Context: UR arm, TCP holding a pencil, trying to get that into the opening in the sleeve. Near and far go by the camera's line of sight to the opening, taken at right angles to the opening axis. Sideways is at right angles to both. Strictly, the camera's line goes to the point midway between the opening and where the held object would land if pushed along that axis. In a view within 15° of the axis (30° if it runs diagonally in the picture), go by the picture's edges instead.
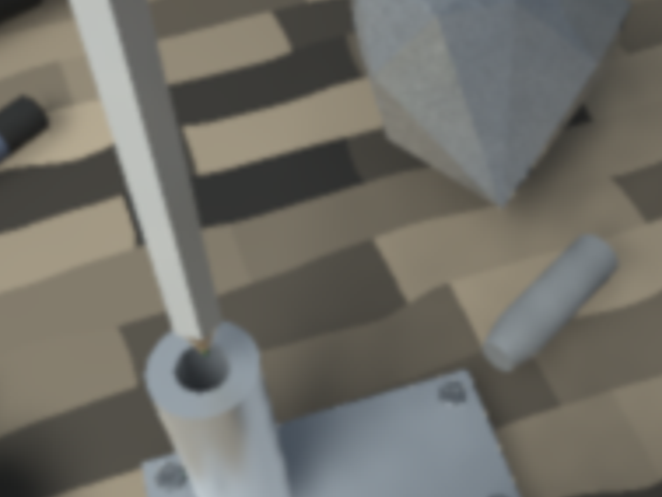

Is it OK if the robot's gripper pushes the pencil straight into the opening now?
Not yet. Shift the pencil 1.2 mm left. Then guide it straight in.
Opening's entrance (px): (203, 367)
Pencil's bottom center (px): (206, 353)
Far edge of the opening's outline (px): (195, 344)
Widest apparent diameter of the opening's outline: 59 px
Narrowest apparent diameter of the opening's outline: 49 px
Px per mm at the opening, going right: 6.5
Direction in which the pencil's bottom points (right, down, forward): [-0.02, 0.61, 0.79]
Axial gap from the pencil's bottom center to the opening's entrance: 4.4 mm
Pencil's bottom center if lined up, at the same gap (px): (198, 353)
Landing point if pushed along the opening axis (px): (210, 367)
